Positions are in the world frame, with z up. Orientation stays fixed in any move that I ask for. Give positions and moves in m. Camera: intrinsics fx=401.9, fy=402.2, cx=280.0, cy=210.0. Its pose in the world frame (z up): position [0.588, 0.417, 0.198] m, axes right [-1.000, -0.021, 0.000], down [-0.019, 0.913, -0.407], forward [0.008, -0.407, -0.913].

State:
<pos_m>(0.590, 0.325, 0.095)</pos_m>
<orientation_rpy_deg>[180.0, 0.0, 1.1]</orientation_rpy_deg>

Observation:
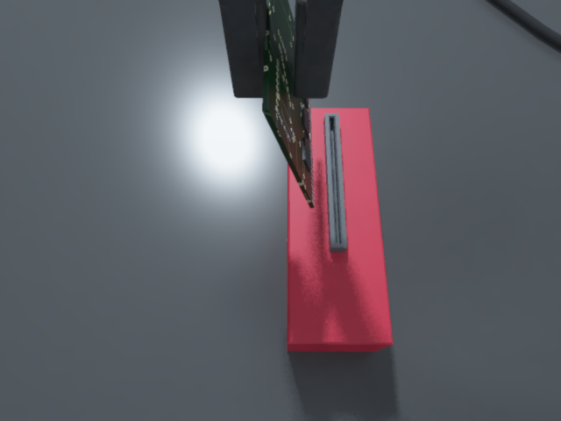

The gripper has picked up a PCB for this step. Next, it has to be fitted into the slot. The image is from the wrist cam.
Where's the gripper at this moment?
(0.590, 0.325, 0.095)

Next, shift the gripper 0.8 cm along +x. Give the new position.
(0.598, 0.325, 0.095)
